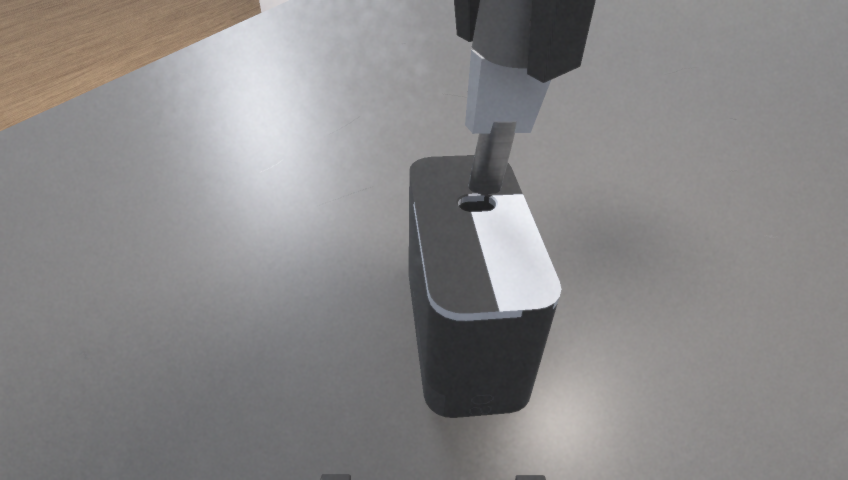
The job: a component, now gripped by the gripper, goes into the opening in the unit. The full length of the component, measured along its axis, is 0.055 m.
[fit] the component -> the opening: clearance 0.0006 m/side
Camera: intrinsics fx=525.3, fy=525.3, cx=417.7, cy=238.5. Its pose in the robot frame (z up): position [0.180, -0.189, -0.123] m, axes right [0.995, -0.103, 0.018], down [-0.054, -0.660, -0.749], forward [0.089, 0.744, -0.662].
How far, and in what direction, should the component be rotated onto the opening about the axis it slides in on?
11.7 degrees clockwise

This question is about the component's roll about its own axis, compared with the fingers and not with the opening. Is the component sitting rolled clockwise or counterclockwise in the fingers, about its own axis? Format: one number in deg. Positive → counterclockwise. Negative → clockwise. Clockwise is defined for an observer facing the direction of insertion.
-15.7

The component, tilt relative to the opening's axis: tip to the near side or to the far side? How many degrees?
6.8° to the near side

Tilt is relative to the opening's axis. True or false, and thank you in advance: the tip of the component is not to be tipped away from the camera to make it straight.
False

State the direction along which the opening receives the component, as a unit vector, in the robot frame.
[0.00, 0.00, -1.00]

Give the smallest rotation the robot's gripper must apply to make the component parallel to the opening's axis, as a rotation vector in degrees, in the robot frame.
[5, -7, 0]

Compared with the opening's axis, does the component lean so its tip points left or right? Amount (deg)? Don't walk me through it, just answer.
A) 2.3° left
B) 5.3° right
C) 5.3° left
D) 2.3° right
C

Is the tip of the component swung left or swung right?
It's swung left.

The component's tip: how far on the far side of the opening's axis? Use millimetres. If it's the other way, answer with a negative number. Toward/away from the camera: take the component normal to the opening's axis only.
+0.4

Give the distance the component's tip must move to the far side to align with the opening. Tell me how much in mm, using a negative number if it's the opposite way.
-0.4

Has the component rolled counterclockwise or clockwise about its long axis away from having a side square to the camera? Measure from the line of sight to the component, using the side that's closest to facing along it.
counterclockwise

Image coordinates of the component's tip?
(484, 188)

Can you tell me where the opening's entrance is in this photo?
(477, 202)

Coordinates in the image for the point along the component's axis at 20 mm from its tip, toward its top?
(501, 115)

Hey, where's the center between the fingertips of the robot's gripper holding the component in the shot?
(514, 49)

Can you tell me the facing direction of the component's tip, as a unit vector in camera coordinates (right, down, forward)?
[-0.13, 0.81, 0.58]

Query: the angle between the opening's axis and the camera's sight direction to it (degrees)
52.9

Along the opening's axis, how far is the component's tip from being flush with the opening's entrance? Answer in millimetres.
4.5 mm

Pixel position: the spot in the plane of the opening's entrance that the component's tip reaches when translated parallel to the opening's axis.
(482, 202)

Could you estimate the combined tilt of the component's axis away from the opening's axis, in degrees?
8.6
